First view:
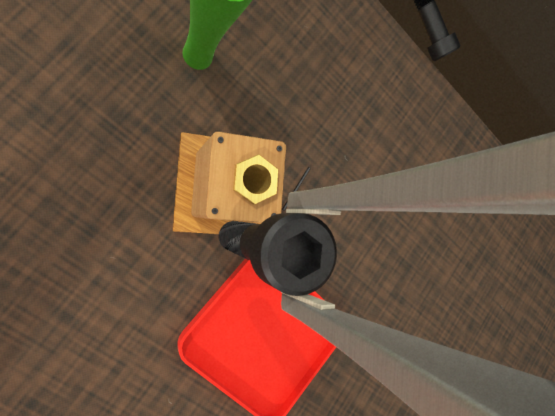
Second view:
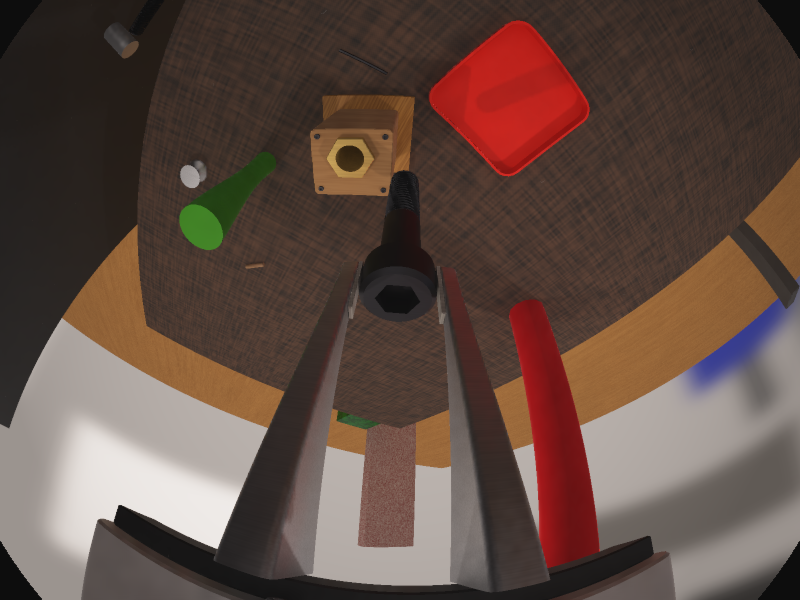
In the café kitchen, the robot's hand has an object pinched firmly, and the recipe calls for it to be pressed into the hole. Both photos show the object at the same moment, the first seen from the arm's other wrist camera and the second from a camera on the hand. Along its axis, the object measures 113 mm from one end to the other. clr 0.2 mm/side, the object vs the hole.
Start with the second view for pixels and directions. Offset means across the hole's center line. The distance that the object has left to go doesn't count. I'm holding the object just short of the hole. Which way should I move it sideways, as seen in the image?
Left.
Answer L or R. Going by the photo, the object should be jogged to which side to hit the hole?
L
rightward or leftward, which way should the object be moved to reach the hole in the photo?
leftward
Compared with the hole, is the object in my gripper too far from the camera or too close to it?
It's too far from the camera.
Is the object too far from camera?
Yes
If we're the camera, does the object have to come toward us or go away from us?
toward us
